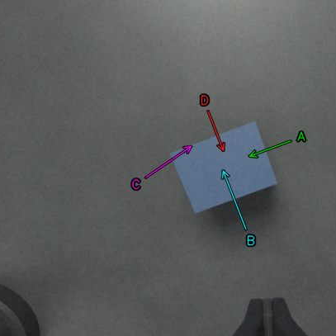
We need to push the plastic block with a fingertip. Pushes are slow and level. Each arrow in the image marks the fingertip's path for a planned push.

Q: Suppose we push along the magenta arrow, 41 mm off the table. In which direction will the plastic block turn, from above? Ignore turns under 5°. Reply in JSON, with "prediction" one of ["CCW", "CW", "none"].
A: {"prediction": "CW"}
